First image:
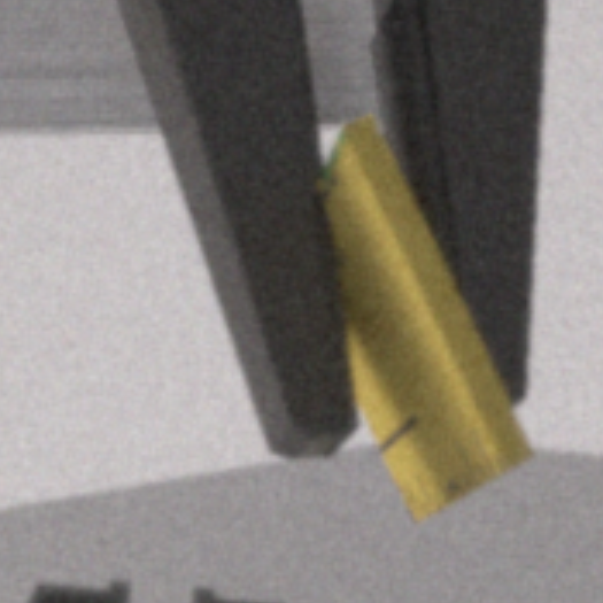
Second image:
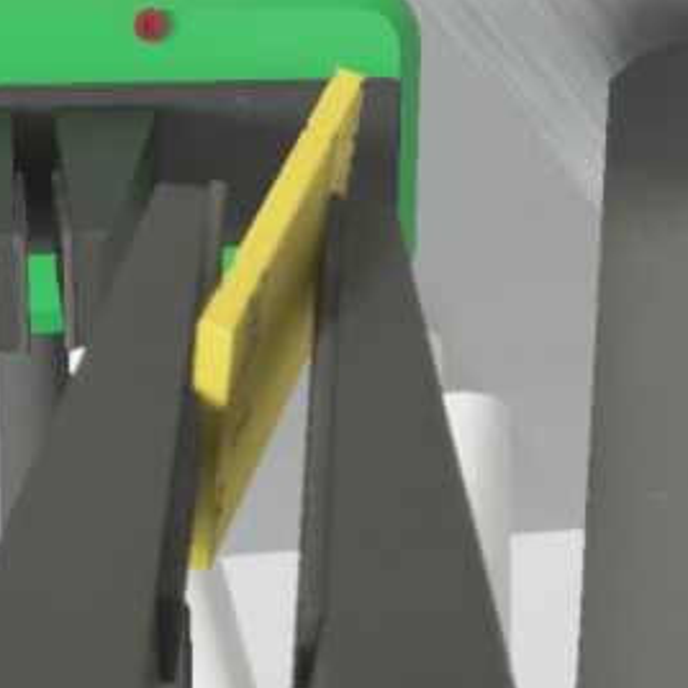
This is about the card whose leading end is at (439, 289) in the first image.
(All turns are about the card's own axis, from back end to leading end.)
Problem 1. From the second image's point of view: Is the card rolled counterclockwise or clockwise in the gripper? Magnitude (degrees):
clockwise, 18°
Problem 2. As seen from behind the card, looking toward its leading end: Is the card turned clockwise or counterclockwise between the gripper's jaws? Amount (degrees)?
clockwise, 18°
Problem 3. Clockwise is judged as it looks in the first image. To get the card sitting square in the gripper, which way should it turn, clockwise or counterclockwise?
clockwise
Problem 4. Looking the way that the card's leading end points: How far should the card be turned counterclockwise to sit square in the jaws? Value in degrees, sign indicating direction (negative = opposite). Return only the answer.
18
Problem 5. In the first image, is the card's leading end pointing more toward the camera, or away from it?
toward
